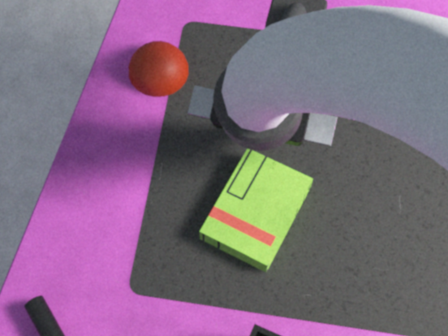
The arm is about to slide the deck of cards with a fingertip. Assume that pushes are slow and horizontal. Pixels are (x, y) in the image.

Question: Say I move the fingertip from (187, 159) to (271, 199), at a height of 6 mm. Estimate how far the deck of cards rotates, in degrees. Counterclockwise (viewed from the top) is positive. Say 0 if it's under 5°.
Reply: -28
